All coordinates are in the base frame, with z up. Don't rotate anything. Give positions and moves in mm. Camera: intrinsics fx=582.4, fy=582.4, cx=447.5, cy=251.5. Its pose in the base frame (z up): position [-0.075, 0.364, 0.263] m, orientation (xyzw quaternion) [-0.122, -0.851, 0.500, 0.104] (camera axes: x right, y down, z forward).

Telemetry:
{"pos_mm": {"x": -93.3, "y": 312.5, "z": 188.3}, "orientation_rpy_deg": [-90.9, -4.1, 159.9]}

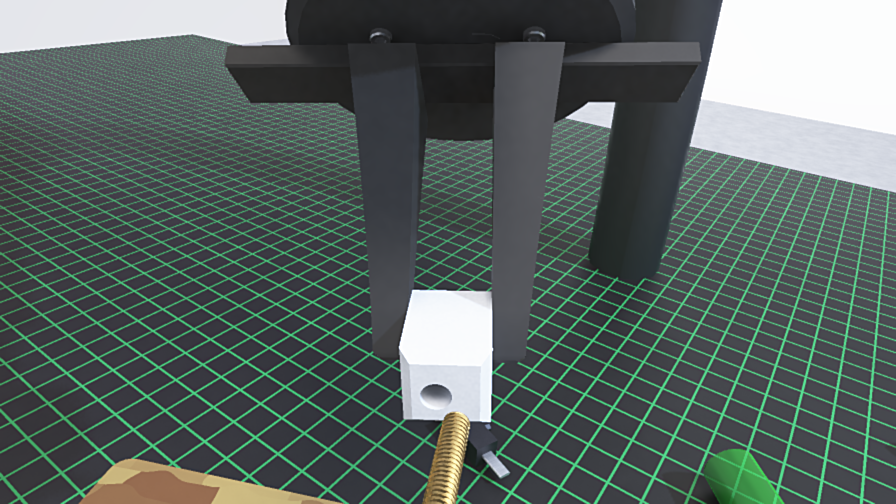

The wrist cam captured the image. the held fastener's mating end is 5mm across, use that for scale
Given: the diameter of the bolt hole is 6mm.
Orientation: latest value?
[-90.9, -4.1, 159.9]
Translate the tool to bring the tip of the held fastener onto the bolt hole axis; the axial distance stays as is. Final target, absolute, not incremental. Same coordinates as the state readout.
{"x": -89.4, "y": 310.9, "z": 189.4}
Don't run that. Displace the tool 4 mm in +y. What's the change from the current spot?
{"x": 0.0, "y": 4.0, "z": 0.0}
